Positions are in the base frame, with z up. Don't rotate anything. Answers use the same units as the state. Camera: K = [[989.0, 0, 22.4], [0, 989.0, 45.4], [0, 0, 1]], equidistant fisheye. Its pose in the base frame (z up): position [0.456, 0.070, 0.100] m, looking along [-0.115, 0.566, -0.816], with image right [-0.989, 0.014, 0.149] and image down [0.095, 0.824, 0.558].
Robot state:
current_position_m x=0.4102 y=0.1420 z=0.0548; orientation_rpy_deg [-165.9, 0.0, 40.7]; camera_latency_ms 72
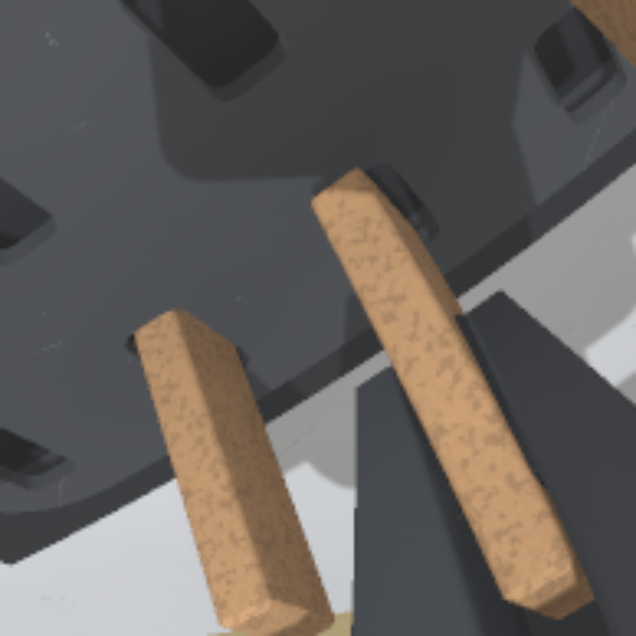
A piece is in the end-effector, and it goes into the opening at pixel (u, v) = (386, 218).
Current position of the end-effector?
x=0.4102 y=0.1420 z=0.0548
